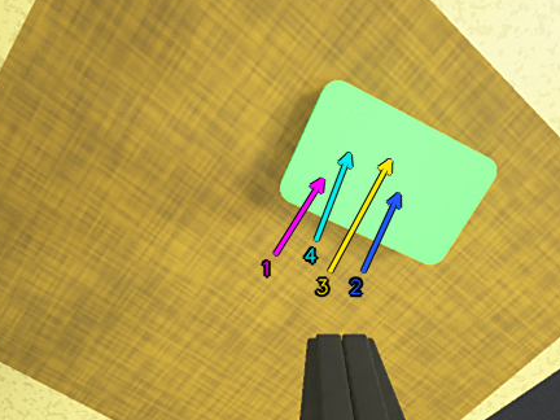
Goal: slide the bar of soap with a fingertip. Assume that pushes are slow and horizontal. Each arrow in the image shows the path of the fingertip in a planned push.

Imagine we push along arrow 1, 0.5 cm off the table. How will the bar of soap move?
It slides, and turns clockwise by about 20° (seen from above).
